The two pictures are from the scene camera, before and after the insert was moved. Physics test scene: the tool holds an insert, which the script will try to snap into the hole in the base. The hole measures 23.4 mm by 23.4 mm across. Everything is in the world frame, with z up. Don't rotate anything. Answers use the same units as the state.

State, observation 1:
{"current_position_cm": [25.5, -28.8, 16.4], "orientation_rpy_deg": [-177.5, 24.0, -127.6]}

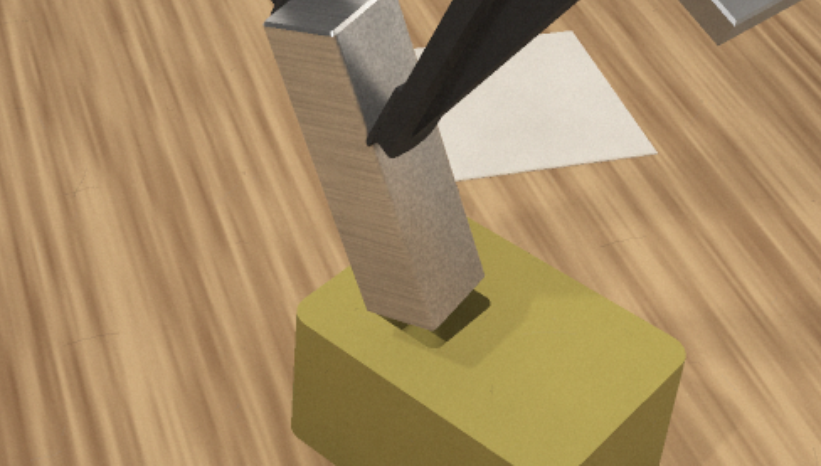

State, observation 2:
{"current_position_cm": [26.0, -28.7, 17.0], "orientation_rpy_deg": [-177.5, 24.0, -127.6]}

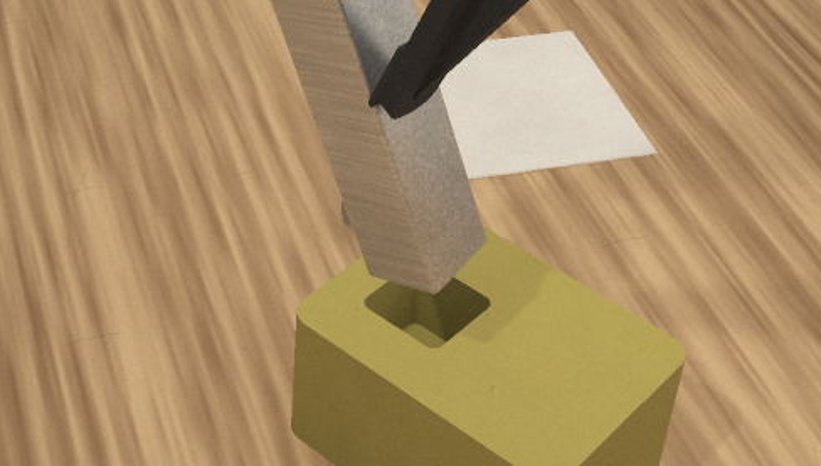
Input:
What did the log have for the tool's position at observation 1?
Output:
[25.5, -28.8, 16.4]
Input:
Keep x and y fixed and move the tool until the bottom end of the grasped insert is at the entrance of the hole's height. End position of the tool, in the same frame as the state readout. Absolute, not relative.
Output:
[26.0, -28.7, 14.6]
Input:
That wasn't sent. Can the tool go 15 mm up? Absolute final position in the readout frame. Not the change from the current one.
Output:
[26.0, -28.7, 18.5]
